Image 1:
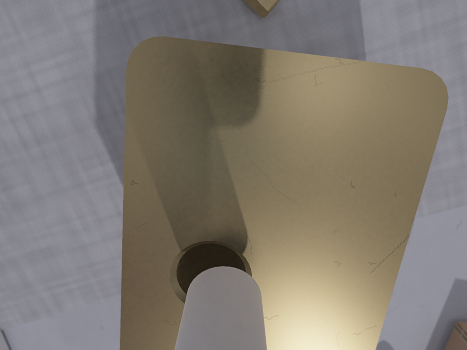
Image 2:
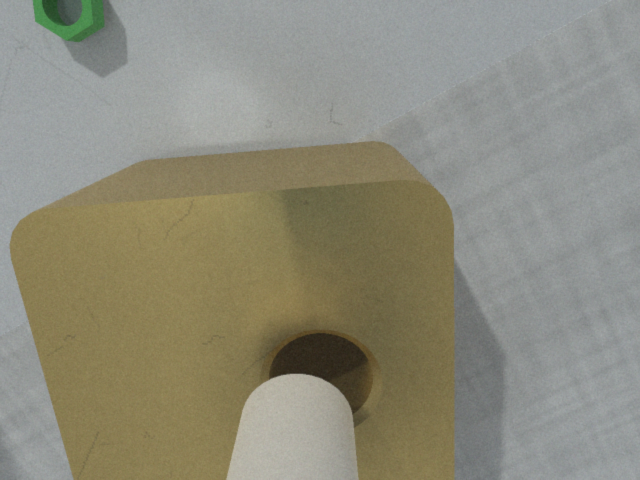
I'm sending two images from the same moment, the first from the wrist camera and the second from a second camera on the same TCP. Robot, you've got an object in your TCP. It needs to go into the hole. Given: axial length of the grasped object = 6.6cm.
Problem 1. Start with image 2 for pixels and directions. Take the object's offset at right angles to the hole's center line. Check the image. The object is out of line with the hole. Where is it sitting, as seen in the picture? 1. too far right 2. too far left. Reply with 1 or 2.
2
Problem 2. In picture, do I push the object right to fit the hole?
Yes
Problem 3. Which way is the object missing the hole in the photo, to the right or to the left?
It's missing it to the left.
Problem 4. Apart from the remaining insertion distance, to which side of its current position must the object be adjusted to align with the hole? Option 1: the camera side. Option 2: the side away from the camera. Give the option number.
1
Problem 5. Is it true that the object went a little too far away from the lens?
Yes
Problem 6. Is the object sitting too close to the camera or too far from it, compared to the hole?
Too far
